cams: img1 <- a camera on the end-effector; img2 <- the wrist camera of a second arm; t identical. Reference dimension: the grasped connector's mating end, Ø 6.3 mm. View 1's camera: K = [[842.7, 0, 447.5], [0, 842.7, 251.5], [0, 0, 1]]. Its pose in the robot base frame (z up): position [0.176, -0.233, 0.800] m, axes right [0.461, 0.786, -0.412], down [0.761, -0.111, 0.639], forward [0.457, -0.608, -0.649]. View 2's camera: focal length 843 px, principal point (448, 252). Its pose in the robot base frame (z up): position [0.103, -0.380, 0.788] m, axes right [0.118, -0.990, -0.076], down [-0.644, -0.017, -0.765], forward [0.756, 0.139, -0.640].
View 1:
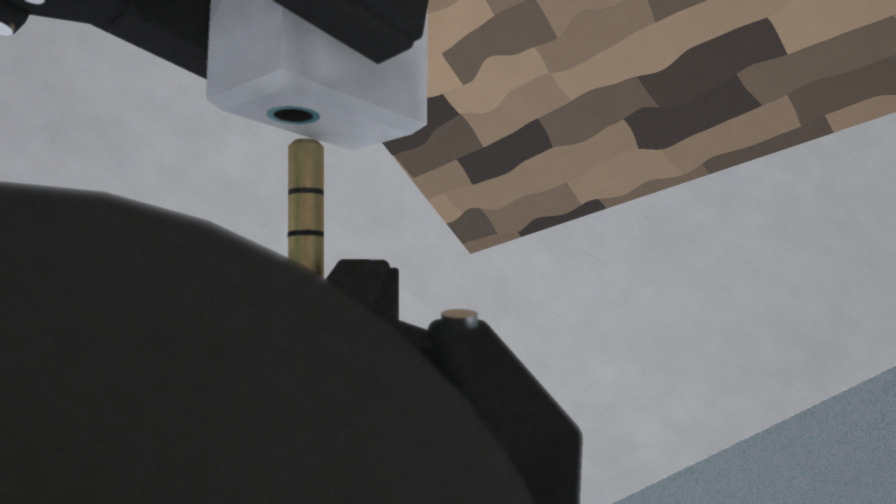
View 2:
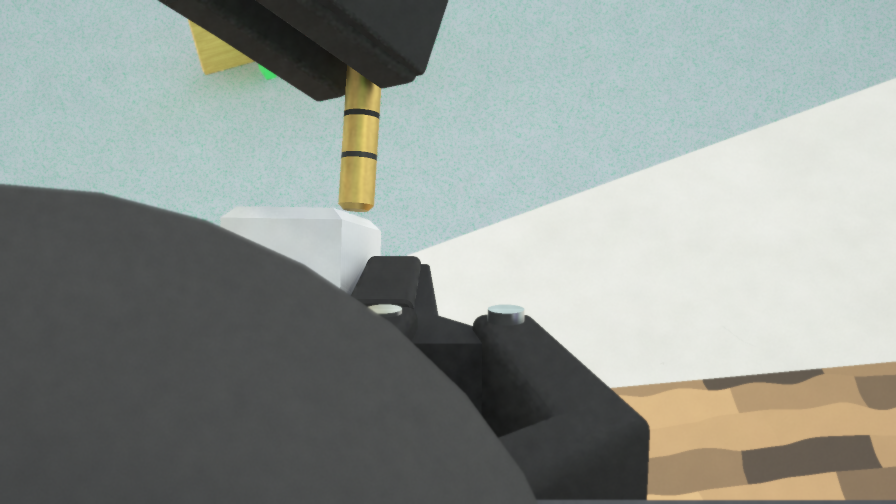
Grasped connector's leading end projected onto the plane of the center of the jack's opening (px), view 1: (306, 136)
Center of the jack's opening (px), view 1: (293, 115)
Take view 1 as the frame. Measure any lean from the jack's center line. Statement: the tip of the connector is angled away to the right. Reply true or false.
false
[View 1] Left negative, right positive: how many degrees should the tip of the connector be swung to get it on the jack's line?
2°
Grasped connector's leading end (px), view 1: (305, 141)
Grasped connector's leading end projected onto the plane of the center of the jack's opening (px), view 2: (355, 215)
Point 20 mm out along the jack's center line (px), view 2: (307, 92)
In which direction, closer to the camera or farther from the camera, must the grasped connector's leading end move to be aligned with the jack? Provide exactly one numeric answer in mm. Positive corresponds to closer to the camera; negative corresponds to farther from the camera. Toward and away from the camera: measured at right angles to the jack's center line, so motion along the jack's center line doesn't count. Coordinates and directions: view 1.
10.9
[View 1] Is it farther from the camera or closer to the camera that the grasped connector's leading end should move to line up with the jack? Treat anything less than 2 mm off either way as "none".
Closer
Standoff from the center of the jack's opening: 1.0 mm
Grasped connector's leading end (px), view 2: (355, 210)
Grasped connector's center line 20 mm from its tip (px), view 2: (362, 99)
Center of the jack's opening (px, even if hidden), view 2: (304, 211)
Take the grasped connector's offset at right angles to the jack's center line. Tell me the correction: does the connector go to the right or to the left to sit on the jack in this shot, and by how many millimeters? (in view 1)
To the left, 2.3 millimeters
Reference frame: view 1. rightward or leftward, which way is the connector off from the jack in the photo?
rightward
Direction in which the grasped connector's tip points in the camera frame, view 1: [-0.02, -0.99, 0.12]
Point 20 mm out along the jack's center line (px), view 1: (289, 232)
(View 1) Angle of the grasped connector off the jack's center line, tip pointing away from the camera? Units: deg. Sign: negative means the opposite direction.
-3
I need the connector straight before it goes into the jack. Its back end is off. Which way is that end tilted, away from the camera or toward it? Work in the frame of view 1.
Away from the camera.
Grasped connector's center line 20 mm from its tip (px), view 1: (306, 251)
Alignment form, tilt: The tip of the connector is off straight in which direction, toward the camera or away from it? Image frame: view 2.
The tip is off straight by 3° toward the camera.
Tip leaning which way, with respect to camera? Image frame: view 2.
Toward the camera.
